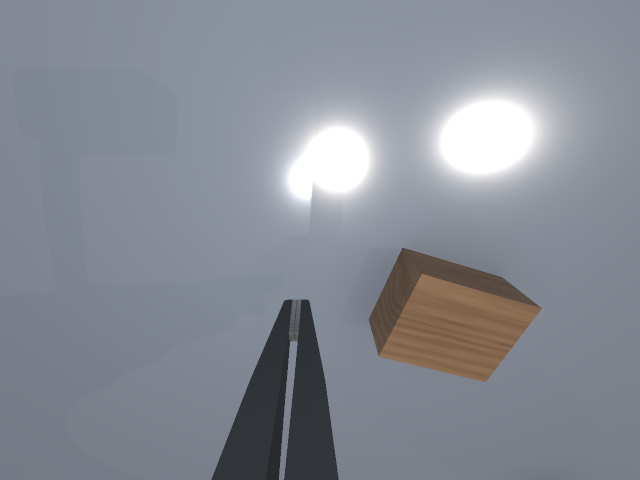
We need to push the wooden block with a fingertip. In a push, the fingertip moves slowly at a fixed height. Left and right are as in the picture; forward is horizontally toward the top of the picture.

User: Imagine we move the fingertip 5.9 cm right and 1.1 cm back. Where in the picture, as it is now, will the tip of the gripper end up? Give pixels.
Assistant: (411, 320)

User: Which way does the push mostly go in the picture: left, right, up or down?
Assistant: right

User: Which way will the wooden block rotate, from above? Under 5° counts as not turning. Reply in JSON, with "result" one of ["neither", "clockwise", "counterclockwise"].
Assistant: {"result": "neither"}

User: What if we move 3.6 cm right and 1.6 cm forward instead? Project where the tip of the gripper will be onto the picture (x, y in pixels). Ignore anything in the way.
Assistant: (370, 275)

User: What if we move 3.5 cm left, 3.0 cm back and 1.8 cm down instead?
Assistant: (243, 325)
